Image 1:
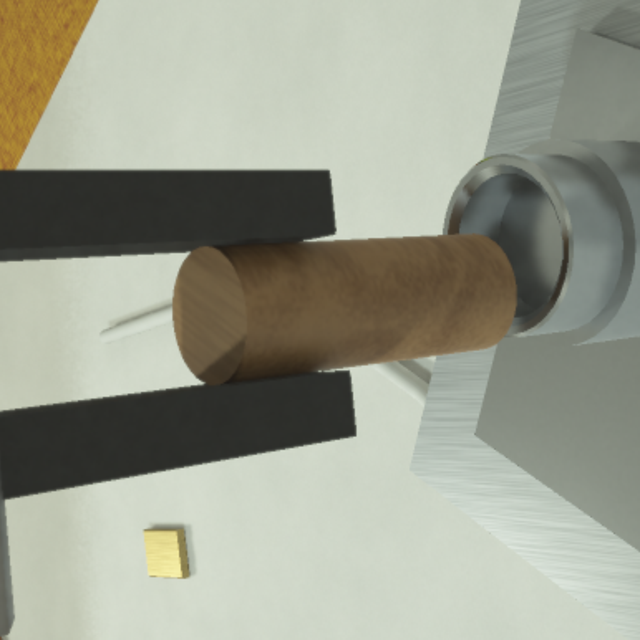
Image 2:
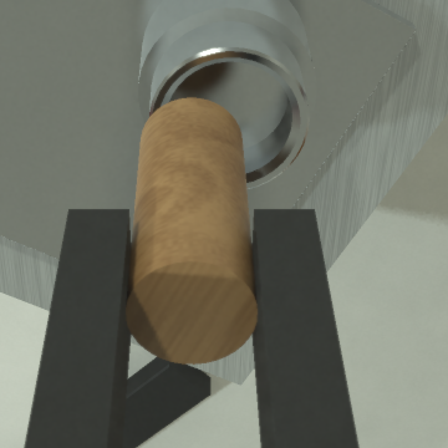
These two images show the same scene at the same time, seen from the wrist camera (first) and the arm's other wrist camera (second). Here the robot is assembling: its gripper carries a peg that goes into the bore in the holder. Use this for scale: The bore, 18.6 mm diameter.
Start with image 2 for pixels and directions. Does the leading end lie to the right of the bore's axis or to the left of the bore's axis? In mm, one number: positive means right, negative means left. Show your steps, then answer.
Leading end at [191, 144], bore at [229, 124]
Gap along the axis ≈ 5.7 mm
Pushed straight in, it lands at [191, 125]
Its miss has a component of 37.6 px left
Scale that way ≈ 6.86 px/mm
Offset = 37.6 / 6.86 = 5.5 mm
Answer: -5.5
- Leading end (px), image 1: [475, 291]
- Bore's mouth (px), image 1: [502, 246]
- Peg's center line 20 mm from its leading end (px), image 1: [347, 303]
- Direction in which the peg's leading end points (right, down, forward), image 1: [0.74, -0.04, 0.67]
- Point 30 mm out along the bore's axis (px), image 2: [236, 242]
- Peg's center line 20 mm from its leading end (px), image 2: [191, 223]
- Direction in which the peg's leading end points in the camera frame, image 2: [0.00, -0.62, 0.79]
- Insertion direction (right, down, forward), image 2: [0.00, -0.62, 0.79]
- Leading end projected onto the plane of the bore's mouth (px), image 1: [507, 288]
